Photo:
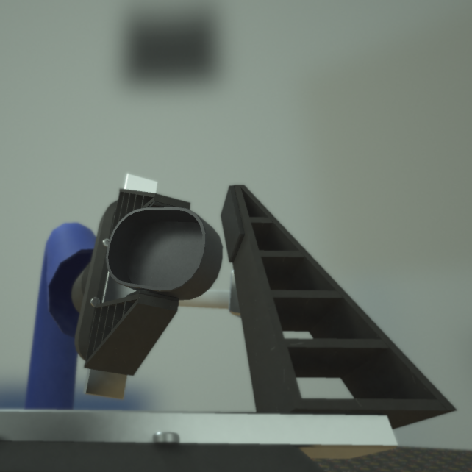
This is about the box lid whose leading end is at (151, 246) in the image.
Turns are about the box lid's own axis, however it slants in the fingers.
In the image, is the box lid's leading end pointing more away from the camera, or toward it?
Toward
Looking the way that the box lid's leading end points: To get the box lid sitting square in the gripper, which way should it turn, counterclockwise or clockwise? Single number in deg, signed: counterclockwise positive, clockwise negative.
-5
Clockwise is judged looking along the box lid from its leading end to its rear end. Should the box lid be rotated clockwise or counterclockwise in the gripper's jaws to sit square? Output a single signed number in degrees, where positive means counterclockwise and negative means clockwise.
5
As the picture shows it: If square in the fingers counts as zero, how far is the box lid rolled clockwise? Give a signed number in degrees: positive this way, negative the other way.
5
